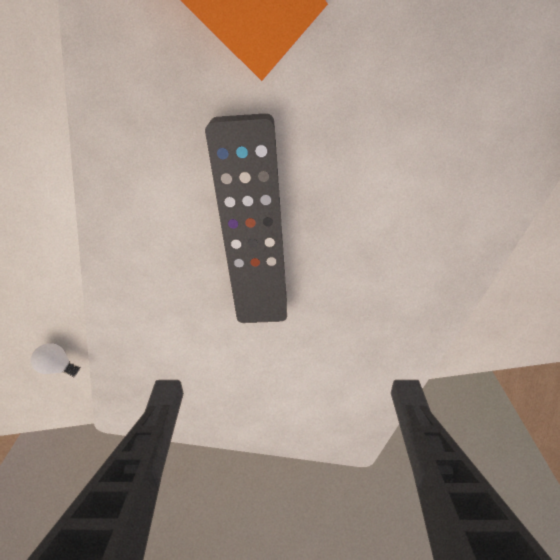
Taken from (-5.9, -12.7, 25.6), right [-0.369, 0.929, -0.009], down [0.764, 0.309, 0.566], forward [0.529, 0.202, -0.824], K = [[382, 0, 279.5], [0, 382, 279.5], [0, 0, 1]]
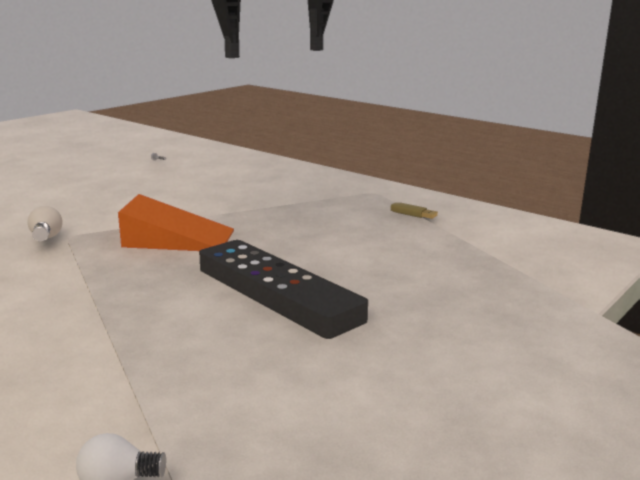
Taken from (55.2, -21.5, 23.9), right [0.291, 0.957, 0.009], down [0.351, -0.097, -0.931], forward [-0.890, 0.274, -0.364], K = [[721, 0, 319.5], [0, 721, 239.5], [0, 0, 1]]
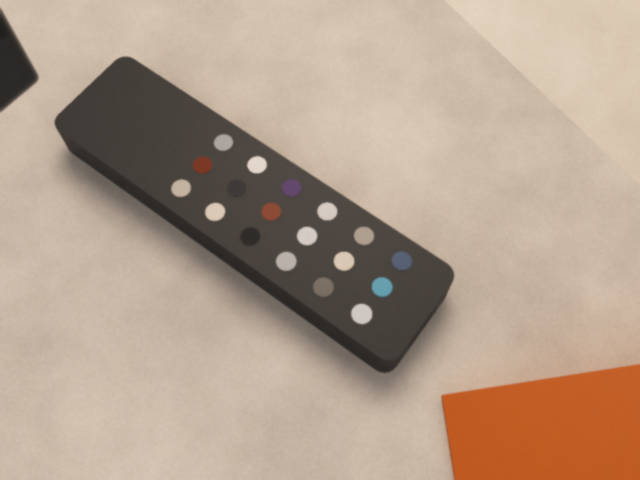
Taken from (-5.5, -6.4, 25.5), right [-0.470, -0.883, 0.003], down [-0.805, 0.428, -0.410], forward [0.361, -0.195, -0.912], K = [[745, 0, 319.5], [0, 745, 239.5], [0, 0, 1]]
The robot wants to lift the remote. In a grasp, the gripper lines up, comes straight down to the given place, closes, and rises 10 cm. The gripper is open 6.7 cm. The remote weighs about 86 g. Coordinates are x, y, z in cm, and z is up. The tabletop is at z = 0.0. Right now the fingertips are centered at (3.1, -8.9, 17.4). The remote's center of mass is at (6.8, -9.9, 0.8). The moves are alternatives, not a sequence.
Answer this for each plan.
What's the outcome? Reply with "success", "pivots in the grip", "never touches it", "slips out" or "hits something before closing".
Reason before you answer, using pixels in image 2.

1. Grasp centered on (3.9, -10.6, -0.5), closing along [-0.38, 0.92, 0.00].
Open fingertips: (225, 296) and (294, 274)
Their height above the table: -0.5 cm
Way in: a finger hits the table at (304, 268).
Answer: hits something before closing

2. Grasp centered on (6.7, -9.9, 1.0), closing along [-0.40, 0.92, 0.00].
Open fingertips: (241, 293) and (311, 269)
Their height above the table: 1.0 cm
Way in: clear.
The fingers overlap it by 0.7 cm from their tips.
Width at the pads: 4.1 cm
Once gripped, the pads press on it head-on.
Weight: about 86 g
Center of mass: (277, 283), 0.1 cm horizontally from the middle of where it's gripped
The pads can hold that.
Answer: success

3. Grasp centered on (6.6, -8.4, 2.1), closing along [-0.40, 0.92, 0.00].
Open fingertips: (260, 276) and (329, 254)
Their height above the table: 2.1 cm
Way in: clear.
Between the pads: nothing. They close 0.4 cm short of it.
Answer: never touches it

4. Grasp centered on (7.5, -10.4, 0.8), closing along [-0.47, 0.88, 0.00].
Open fingertips: (238, 302) and (305, 276)
Their height above the table: 0.8 cm
Way in: clear.
The fingers overlap it by 0.9 cm from their tips.
Width at the pads: 4.1 cm
Once gripped, the pads press on it head-on.
Weight: about 86 g
Center of mass: (277, 283), 0.4 cm horizontally from the middle of where it's gripped
The pads can hold that.
Answer: success

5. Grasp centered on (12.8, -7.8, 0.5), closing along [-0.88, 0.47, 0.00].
Open fingertips: (318, 343) and (336, 299)
Their height above the table: 0.5 cm
Way in: a finger hits the remote at (332, 283).
Answer: hits something before closing
